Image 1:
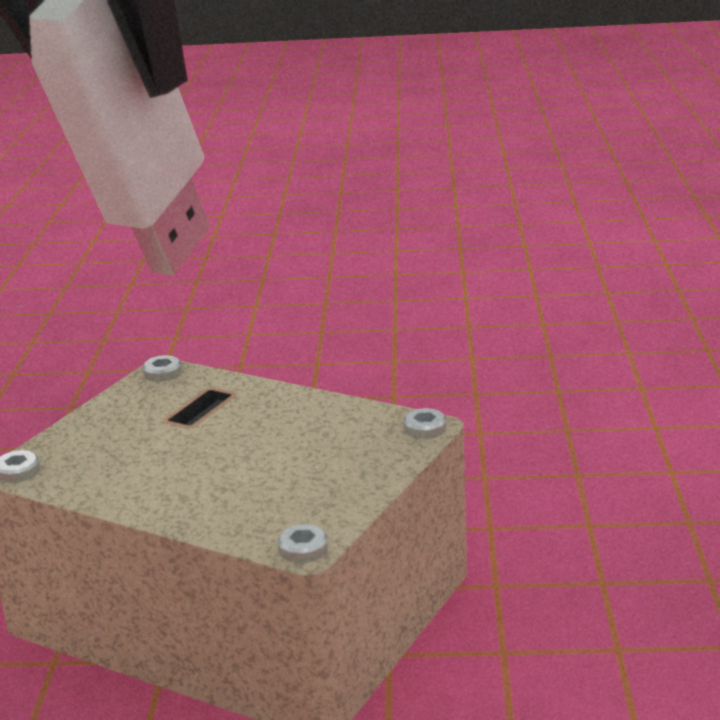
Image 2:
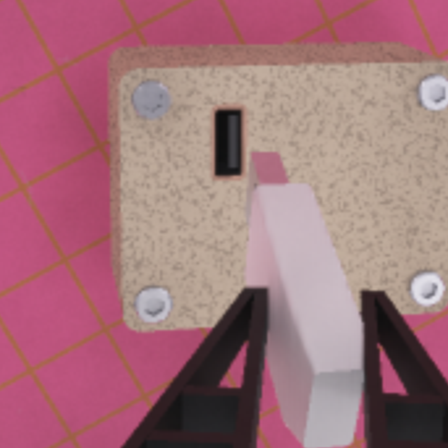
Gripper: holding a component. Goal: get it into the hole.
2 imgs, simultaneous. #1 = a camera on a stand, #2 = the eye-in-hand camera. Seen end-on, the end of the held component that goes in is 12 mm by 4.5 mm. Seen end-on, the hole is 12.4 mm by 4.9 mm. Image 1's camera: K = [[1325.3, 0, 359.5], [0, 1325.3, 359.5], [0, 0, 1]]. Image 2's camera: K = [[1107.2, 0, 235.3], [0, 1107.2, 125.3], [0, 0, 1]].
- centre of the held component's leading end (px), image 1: (181, 249)
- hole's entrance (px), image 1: (200, 407)
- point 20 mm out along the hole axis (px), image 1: (187, 297)
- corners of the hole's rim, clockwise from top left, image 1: (166, 420), (209, 389), (233, 394), (190, 426)
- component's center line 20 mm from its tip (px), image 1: (139, 149)
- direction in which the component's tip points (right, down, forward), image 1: [0.22, 0.69, 0.69]
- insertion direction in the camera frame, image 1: [0.05, 0.90, 0.43]
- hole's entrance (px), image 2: (228, 142)
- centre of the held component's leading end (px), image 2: (261, 182)
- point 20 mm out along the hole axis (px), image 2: (250, 169)
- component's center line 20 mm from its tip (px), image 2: (288, 267)
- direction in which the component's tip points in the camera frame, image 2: [-0.17, -0.55, 0.82]
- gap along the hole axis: 28.4 mm
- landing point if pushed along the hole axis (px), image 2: (229, 143)
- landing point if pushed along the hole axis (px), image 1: (200, 407)

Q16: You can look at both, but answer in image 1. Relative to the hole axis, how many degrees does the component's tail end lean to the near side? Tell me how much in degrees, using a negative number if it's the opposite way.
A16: 17.4

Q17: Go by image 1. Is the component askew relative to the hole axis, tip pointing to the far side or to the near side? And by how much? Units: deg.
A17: 17.4° to the far side

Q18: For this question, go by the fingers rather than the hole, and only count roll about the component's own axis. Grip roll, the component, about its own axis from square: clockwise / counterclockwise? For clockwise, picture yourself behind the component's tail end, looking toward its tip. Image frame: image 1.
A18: clockwise

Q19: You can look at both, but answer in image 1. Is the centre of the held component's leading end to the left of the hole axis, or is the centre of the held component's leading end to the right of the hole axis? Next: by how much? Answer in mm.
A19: 0.0 mm

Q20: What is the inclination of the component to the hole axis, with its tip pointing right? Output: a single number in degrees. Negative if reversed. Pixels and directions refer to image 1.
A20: 13.0

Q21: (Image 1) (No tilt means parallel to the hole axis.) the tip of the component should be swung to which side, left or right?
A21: left
